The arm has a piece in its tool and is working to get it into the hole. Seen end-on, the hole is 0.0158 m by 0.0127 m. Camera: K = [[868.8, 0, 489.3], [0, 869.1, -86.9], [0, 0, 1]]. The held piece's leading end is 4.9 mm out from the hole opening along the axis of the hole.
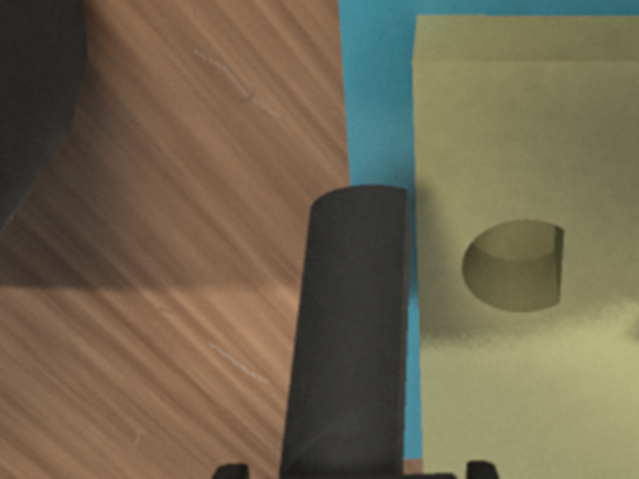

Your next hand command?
Swing the piece's tail end 21.4 degrees towards the camera, pivoting on its tip. Move the piece 18.3 mm right and 13.0 mm away from the camera. Then guide it straight in.
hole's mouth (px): (523, 267)
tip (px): (373, 214)
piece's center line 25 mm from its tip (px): (356, 467)
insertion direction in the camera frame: [-0.02, -0.41, 0.91]
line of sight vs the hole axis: 46.4 degrees
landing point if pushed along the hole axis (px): (377, 184)
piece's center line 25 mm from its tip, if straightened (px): (344, 419)
